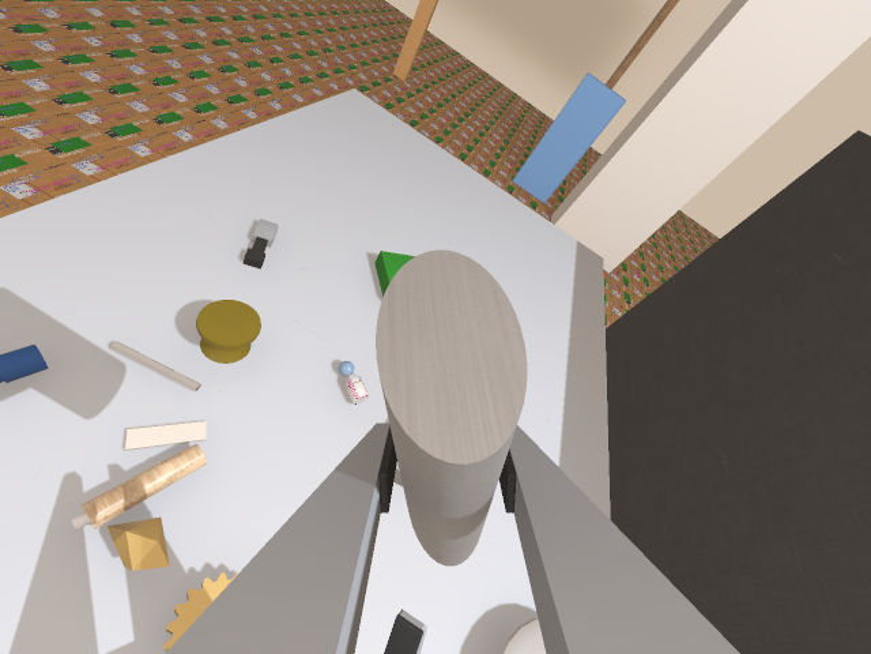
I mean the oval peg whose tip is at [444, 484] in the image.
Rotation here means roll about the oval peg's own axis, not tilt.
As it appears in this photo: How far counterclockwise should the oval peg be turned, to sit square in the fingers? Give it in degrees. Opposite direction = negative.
-5
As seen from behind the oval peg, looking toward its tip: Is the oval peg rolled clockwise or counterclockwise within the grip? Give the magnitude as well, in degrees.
5 deg counterclockwise
